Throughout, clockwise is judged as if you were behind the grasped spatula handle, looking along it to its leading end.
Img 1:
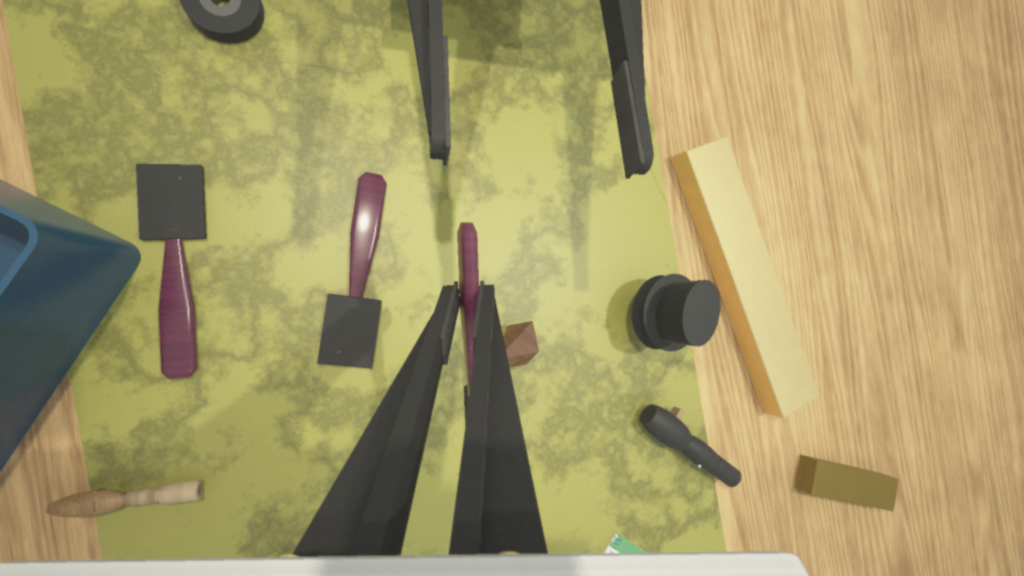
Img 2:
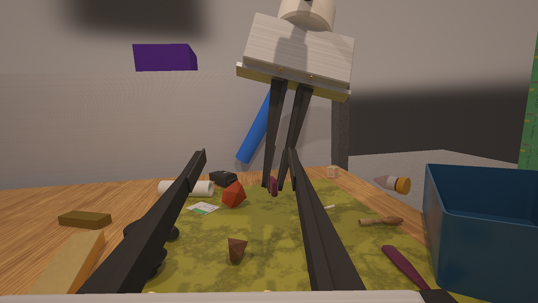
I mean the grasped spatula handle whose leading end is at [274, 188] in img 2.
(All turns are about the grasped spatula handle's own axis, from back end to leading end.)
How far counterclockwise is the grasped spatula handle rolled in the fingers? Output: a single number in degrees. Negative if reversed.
-16
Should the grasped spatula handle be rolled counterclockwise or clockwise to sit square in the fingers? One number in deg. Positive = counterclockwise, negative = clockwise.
+16
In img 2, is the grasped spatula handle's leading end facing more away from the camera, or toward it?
toward
